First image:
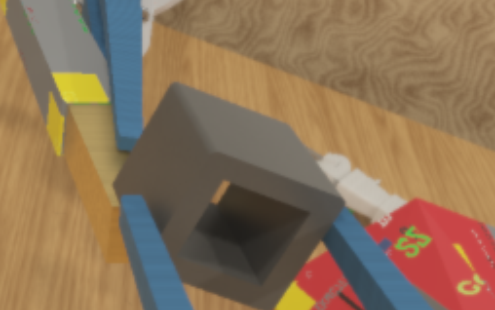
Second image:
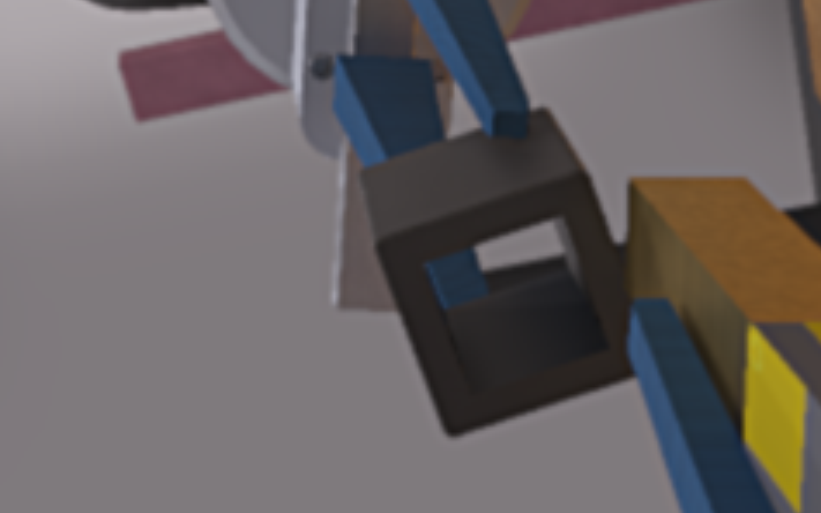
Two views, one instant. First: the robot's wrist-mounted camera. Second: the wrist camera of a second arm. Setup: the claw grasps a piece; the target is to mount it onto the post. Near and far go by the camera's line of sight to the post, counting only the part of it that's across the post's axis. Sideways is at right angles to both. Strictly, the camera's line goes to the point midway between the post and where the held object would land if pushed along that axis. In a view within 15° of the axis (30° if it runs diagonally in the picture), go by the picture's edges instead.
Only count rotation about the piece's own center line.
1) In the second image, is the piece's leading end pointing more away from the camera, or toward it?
toward
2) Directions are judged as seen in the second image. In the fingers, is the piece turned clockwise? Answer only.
no
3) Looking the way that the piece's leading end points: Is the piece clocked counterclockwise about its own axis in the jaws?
no
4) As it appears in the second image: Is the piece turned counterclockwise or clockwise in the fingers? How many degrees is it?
23° counterclockwise
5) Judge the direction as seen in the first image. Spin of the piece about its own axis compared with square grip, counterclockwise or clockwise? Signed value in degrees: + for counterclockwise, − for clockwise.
-23
